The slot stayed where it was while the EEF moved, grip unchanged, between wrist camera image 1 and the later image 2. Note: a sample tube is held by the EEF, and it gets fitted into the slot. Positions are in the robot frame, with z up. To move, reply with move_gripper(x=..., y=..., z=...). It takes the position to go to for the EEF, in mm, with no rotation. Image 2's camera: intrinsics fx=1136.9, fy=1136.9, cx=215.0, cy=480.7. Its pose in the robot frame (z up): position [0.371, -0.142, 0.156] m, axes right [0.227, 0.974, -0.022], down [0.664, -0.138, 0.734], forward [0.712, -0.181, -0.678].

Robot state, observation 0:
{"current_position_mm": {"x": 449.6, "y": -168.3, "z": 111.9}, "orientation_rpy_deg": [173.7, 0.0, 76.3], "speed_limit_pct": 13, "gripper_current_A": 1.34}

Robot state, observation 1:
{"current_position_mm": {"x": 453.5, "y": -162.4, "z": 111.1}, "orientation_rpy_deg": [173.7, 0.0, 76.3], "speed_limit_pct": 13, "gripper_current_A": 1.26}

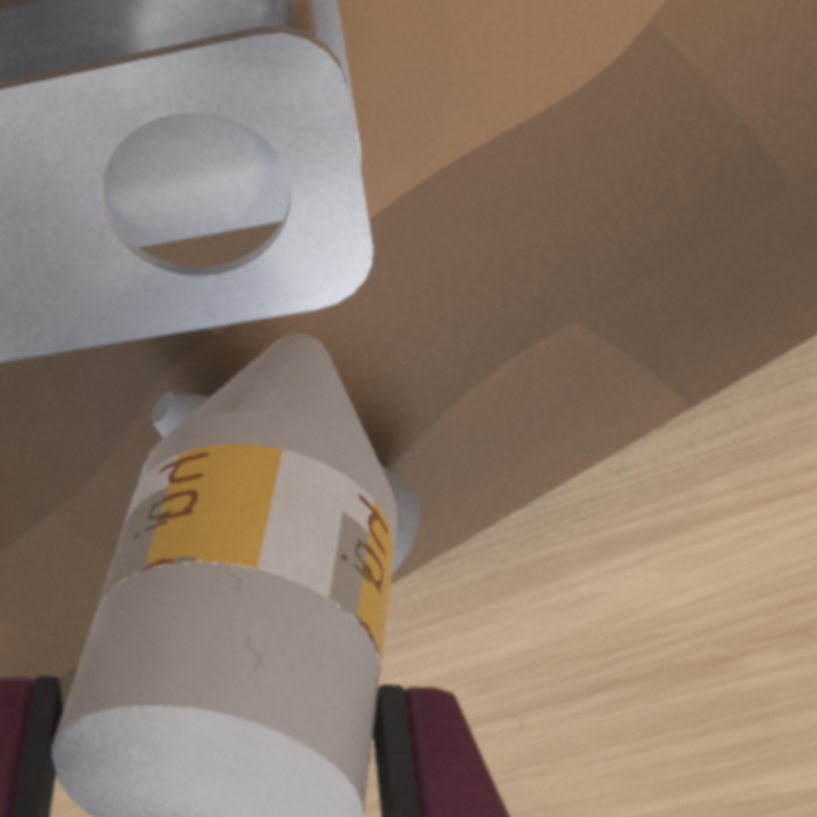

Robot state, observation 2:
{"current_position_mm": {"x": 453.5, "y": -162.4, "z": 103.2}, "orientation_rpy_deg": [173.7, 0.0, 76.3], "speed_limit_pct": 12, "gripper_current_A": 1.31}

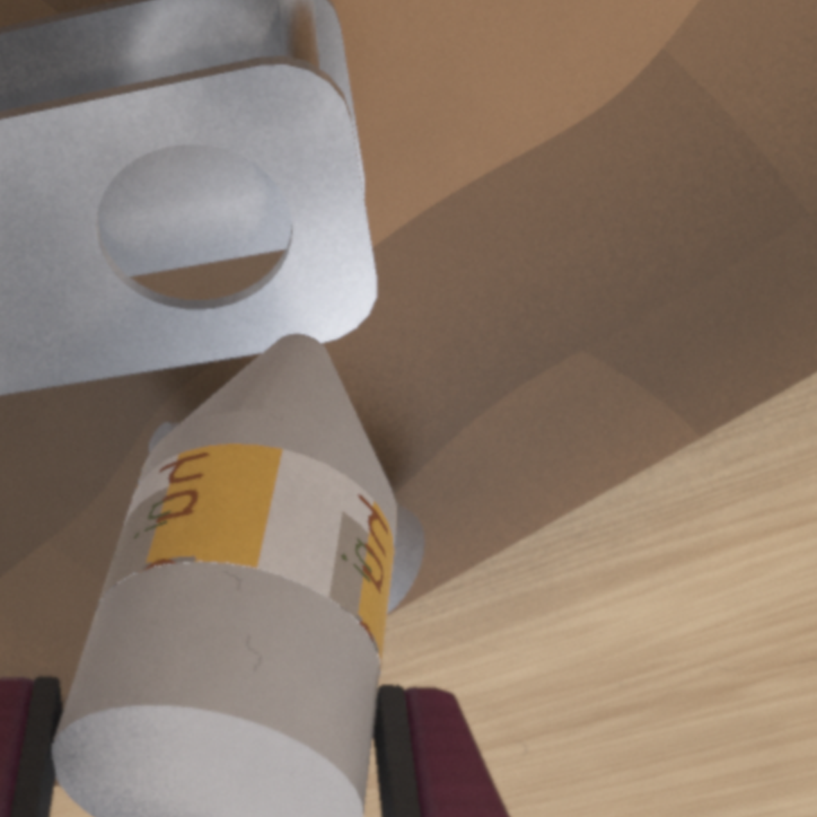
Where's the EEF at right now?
{"x": 453.5, "y": -162.4, "z": 103.2}

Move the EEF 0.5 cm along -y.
move_gripper(x=453.5, y=-167.4, z=103.2)

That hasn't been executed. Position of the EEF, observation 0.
{"x": 449.6, "y": -168.3, "z": 111.9}
